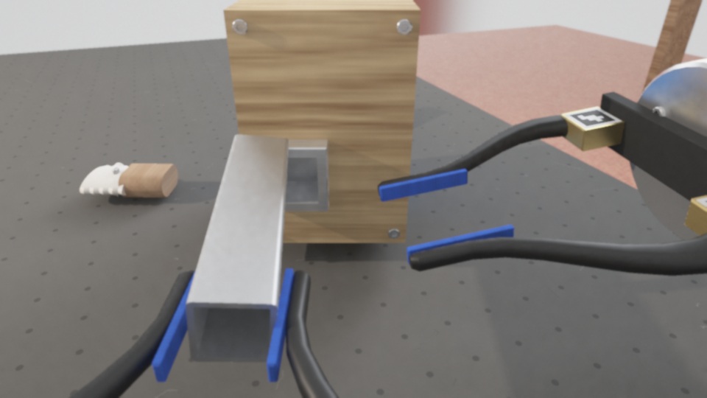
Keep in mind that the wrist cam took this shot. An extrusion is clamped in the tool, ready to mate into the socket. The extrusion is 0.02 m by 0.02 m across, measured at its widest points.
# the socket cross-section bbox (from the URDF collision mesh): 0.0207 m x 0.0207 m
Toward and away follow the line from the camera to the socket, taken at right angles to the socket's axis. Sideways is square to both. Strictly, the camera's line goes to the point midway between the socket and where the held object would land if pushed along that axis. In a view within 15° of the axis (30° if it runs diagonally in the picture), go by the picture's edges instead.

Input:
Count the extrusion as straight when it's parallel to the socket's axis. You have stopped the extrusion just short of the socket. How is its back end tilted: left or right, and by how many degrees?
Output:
Right, 6°
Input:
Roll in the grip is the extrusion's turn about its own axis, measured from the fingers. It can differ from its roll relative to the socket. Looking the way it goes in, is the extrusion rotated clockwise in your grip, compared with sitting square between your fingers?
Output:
Yes
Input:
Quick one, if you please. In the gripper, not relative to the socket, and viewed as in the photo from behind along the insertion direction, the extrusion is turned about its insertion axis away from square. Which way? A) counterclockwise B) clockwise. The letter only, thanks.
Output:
B
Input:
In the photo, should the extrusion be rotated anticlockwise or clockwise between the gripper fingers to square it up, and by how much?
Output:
It should be rotated 7° anticlockwise between the fingers.
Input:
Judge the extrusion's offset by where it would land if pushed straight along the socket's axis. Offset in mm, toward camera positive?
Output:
6 mm
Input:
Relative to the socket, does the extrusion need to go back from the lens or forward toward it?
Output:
Back from the lens, 6 mm.
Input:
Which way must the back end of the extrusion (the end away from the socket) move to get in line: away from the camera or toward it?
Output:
Toward it
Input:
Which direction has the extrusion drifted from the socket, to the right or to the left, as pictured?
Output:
It has drifted to the left.
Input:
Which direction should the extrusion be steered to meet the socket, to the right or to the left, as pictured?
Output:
It should be steered to the right.
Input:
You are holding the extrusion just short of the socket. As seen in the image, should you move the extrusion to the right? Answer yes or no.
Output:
Yes
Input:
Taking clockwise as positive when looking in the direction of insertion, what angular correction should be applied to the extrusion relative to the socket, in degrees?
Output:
-7°
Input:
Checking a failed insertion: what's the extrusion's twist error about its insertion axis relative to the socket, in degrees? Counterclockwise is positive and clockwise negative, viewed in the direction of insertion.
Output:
-7°
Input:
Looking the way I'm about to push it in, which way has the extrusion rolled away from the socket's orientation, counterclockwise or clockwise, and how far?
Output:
Clockwise, 7°.
